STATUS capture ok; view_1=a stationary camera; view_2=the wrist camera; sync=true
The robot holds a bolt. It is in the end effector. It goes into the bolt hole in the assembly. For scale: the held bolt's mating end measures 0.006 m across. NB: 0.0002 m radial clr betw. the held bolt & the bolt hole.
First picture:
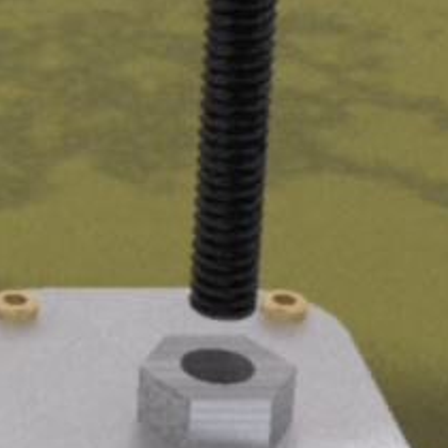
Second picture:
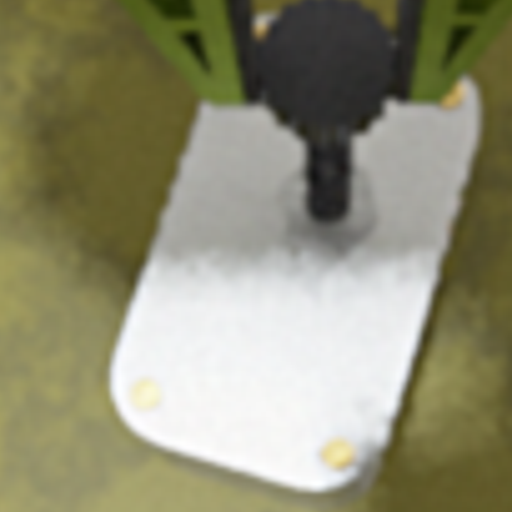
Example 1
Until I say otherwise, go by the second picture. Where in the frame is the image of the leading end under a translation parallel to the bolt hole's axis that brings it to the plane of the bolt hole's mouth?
[329, 200]
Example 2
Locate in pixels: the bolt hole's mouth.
[327, 200]
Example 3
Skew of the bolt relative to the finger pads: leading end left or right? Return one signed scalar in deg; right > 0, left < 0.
0
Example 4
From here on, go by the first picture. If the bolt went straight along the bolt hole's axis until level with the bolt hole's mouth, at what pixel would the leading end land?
[218, 365]
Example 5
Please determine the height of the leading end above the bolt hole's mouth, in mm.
6
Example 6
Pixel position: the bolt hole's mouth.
[217, 366]
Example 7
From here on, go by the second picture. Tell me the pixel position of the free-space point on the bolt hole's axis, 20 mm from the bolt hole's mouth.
[326, 154]
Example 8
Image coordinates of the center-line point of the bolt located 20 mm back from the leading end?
[327, 138]
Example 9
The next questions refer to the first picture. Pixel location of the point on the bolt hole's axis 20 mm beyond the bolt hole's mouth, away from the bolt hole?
[230, 161]
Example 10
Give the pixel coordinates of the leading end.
[222, 306]
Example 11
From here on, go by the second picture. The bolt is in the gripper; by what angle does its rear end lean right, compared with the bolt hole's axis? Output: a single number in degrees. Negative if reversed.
0
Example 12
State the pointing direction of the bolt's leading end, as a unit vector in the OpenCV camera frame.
[0.02, 0.23, 0.97]
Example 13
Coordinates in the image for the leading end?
[328, 187]
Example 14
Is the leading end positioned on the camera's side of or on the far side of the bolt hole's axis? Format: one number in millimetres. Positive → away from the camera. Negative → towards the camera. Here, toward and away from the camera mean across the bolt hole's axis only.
0
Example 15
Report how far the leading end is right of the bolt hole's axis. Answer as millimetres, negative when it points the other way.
0
